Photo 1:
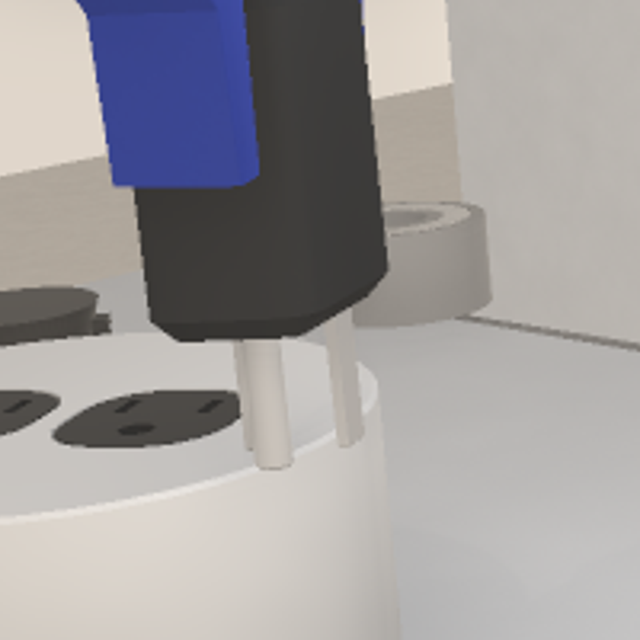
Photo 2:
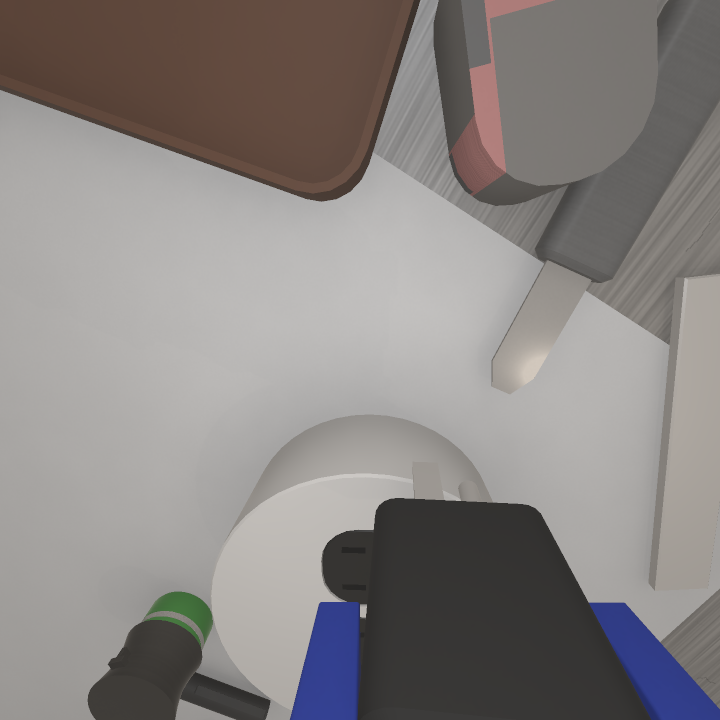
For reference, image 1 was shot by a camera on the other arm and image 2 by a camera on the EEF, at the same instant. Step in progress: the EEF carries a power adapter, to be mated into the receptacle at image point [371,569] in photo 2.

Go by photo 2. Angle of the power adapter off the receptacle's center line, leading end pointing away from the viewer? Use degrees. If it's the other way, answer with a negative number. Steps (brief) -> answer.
If it were straight, the power adapter would be seen about 34° from end-on
It's seen about 35° from end-on
Its rear end leans 35 - 34 = 1° away from the viewer, so its leading end points toward the viewer
So: -1
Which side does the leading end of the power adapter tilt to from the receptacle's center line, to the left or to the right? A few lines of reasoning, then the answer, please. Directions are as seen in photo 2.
Leading end at (444, 486)
30 mm back along its center line: (463, 586)
If it were straight, that would be at (471, 583)
The difference has a component of 8.2 px to the left
At about 5.61 px/mm, that's 8.2 / 5.61 = 1.5 mm
Its rear end leans asin(1.5 / 30) = 3° that way, so its leading end points to the right
So: right
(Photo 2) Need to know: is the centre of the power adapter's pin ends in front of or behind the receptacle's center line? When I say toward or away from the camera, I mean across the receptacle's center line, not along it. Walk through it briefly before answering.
Photo 2: leading end at (444, 486), receptacle at (371, 569)
Photo 1: leading end at (291, 454), receptacle at (153, 416)
Let g be the gap along the axis, d the offset away from photo 2's camera, and s the offset to the right in photo 2
s ≈ 21.4 mm
In photo 2 it looks -19.6 mm out along the axis: 0.7 g + 0.71 d - 0.09 s = -19.6
In photo 1 it looks 16.7 mm across the axis (right is positive): -0.94 d - 0.34 s = 16.7
Solving: g = 0.6 mm, d = -25.5 mm
So: in front
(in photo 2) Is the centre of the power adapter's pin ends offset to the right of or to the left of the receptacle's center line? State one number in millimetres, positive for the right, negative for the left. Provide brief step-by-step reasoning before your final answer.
Leading end at (444, 486), receptacle at (371, 569)
Gap along the axis ≈ 0.7 mm
Pushed straight in, it lands at (443, 484)
Its miss has a component of 79.5 px to the right
Scale that way ≈ 3.71 px/mm
Offset = 79.5 / 3.71 = 21.4 mm
So: 21.4
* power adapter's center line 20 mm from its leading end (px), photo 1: (273, 299)
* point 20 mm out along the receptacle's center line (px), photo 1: (137, 276)
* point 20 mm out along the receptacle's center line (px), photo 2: (369, 638)
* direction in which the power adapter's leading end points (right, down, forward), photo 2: [0.10, -0.28, 0.95]
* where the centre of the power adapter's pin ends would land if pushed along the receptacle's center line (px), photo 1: (292, 459)
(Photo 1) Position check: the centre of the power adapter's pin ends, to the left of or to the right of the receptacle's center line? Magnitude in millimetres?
17.5 mm right
